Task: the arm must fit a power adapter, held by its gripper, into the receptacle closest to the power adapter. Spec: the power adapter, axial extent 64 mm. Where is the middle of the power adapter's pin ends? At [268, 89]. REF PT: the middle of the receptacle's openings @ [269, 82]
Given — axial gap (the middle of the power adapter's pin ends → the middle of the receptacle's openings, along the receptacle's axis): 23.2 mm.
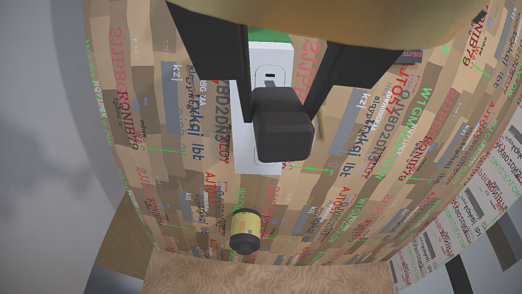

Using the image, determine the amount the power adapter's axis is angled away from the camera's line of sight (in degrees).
26°
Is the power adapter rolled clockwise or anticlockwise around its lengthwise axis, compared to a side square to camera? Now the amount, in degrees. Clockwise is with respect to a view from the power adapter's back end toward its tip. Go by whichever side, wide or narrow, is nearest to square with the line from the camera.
Clockwise, 19°
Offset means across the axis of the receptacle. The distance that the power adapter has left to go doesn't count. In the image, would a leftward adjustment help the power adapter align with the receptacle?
No
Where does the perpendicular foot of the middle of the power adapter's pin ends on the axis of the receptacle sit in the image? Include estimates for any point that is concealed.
[270, 95]
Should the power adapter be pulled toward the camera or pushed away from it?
pushed
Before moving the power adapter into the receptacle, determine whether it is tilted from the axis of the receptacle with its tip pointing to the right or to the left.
Left
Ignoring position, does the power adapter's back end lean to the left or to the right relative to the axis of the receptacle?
Right
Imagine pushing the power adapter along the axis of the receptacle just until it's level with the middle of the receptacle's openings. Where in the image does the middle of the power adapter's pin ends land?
[268, 77]
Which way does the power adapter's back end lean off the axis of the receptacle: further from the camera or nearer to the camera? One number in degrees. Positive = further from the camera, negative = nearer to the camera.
+1
